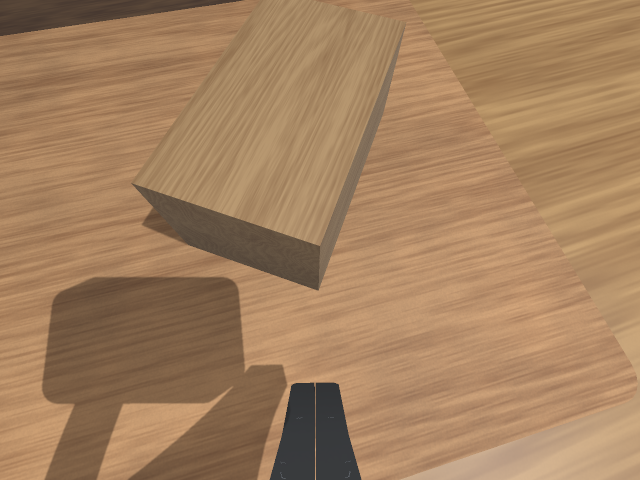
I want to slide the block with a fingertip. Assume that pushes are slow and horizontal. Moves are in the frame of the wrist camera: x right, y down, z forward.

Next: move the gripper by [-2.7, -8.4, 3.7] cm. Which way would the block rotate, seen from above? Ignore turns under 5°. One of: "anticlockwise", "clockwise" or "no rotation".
clockwise
